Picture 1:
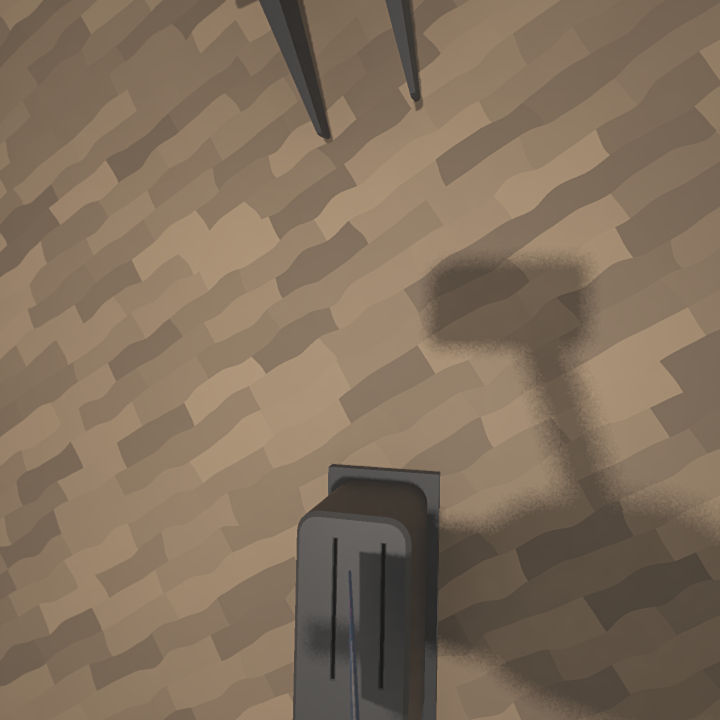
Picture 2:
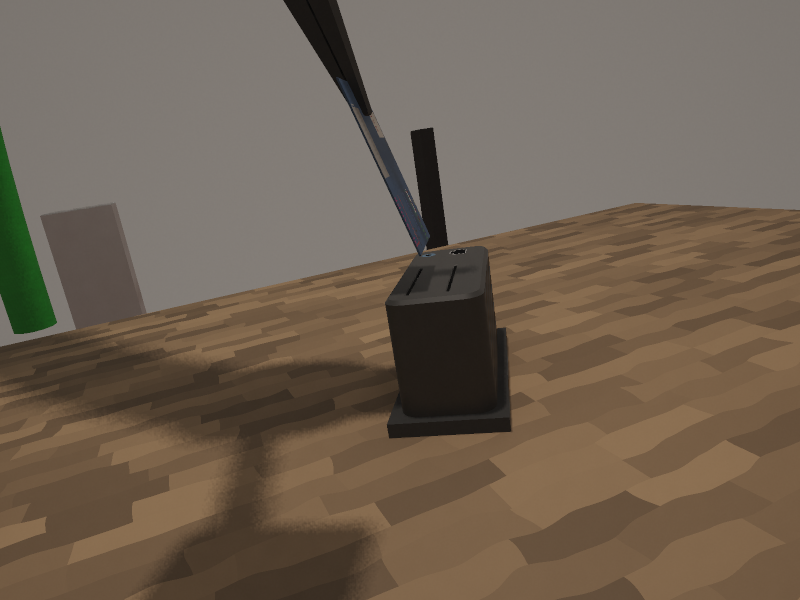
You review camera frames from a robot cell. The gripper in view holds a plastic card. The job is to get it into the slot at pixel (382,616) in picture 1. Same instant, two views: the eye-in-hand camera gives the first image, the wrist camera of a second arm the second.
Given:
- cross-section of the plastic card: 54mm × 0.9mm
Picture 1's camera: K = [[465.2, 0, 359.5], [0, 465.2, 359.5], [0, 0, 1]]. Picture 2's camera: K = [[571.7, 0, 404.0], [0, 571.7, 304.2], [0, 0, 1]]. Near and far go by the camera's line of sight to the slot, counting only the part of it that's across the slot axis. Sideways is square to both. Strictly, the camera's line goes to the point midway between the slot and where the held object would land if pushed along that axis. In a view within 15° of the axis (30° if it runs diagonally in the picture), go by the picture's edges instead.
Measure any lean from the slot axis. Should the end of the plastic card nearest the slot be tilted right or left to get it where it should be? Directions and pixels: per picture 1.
right
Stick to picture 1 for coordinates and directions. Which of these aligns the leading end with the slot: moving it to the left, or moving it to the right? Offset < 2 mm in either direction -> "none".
right
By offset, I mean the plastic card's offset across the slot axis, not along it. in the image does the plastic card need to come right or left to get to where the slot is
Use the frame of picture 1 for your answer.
right
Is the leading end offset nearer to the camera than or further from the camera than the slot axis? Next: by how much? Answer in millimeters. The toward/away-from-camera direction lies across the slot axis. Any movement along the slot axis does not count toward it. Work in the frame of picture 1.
further, 6.3 mm
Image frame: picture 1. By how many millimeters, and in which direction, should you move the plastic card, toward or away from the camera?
6.3 mm toward the camera
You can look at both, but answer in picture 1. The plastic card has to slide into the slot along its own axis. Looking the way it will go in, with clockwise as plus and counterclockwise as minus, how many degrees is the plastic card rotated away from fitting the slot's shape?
-2°
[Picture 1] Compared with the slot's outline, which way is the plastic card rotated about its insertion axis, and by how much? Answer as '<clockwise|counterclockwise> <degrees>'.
counterclockwise 2
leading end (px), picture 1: (350, 648)
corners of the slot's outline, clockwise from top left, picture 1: (381, 546), (385, 546), (382, 686), (379, 686)
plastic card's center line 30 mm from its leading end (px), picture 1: (353, 710)
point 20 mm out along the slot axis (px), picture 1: (370, 646)
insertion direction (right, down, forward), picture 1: [0.25, 0.03, 0.97]
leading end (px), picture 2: (425, 245)
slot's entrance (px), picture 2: (414, 280)
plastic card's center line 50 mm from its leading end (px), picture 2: (382, 153)
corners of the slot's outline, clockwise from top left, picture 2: (419, 269), (422, 268), (408, 294), (405, 295)
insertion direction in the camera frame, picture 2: [0.15, 0.95, 0.27]
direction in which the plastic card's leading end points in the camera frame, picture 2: [0.43, 0.88, 0.20]
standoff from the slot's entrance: 16.8 mm
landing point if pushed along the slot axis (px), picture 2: (429, 277)
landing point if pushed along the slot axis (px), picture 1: (362, 623)
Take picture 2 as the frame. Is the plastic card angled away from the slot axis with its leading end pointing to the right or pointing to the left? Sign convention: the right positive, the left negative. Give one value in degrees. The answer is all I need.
17
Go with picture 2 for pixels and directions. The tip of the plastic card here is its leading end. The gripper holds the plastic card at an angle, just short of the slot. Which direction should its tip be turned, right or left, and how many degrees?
Left, 17 degrees
